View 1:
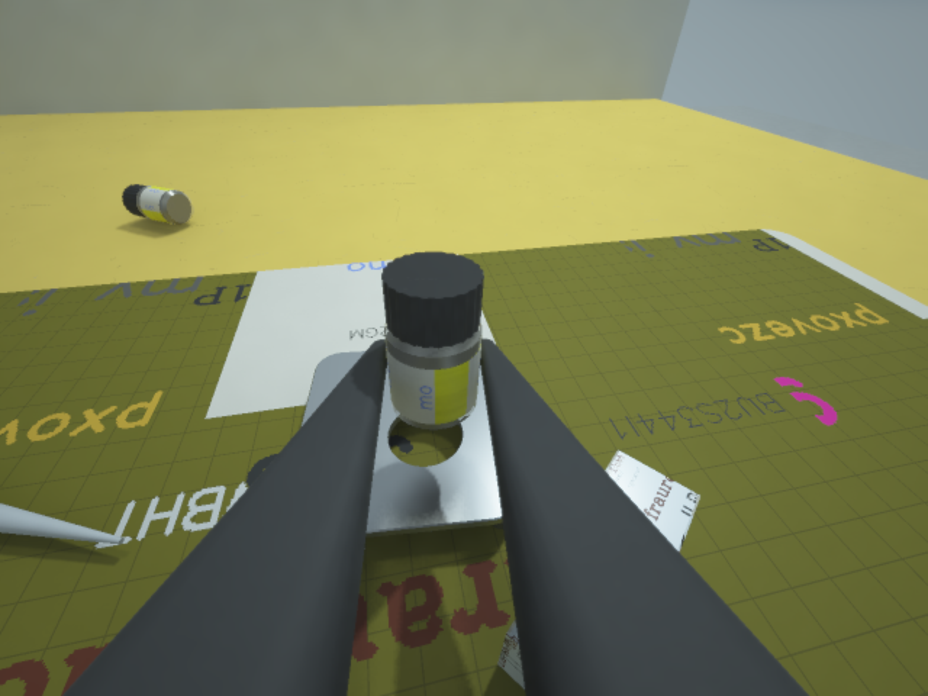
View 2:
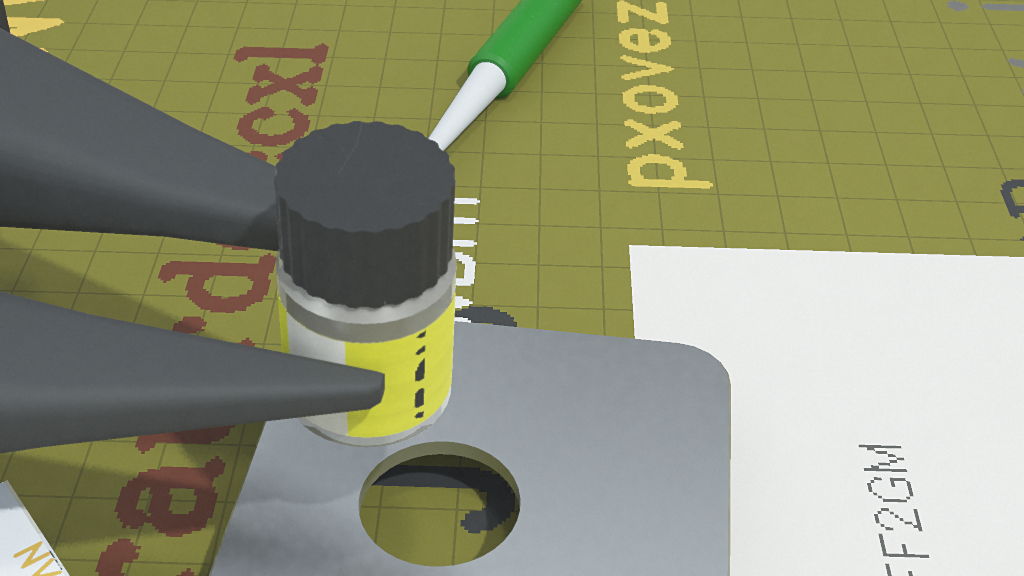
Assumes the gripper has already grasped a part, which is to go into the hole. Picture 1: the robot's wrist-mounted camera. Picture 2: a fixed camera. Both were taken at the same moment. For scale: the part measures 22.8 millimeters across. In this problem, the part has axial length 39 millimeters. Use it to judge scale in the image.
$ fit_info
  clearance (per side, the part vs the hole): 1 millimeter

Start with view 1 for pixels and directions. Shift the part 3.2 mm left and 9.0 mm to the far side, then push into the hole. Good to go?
Not yet. Swing the part's tail end 3° to the near side, pivoting on its leading end. Then make that move, and guide it straight in.
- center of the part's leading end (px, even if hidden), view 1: (434, 402)
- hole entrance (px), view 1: (425, 433)
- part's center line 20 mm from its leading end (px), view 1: (433, 343)
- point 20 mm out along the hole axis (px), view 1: (422, 391)
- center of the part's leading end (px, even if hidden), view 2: (368, 394)
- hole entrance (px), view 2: (439, 501)
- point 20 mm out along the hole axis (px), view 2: (437, 409)
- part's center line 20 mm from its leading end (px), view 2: (367, 288)
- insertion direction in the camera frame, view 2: [-0.02, 0.76, 0.65]
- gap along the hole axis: 25.1 mm
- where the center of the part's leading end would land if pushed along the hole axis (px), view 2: (377, 510)
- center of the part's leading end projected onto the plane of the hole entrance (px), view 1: (436, 456)

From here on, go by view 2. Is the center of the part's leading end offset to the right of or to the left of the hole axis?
left

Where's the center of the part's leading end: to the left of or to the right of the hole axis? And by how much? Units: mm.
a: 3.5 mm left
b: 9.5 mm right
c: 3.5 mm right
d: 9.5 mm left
d
